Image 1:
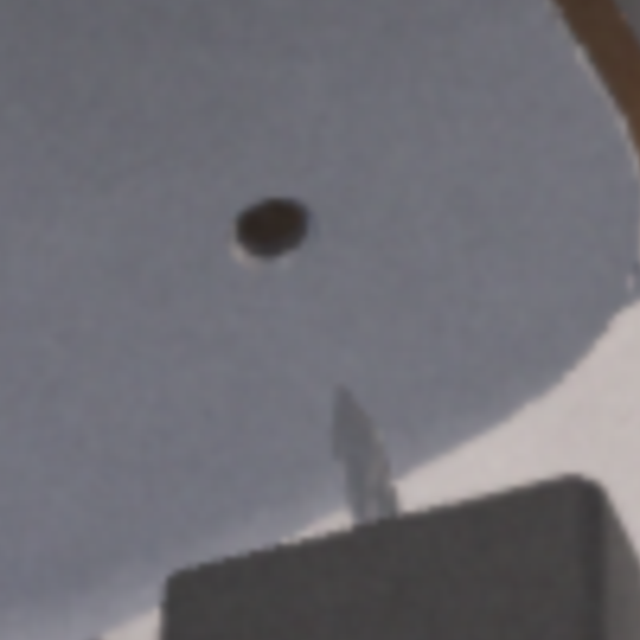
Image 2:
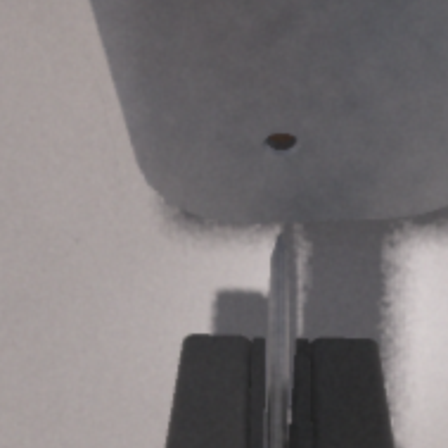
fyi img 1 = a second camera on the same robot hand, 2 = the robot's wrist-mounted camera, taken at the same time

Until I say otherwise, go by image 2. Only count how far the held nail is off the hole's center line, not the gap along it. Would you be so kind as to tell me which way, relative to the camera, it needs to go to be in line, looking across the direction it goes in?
Toward the camera
